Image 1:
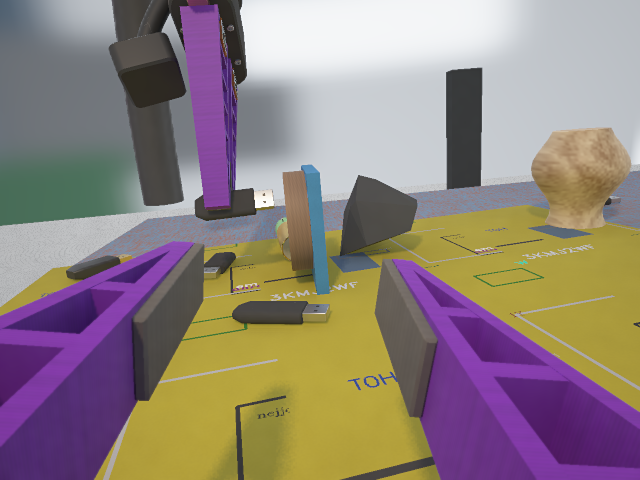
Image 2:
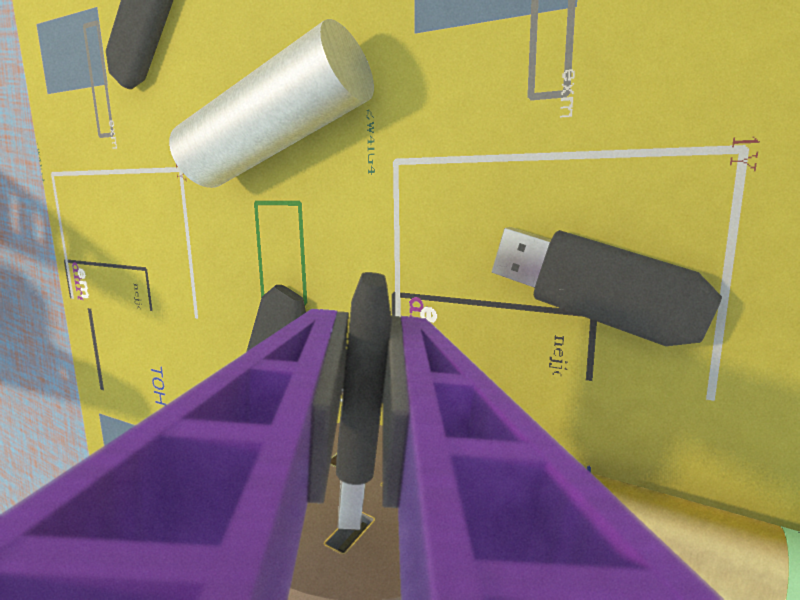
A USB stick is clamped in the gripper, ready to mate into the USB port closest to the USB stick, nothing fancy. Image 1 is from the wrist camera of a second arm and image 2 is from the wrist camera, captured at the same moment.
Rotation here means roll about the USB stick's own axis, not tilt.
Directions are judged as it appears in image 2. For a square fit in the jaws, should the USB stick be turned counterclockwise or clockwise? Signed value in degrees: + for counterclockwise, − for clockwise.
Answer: -3
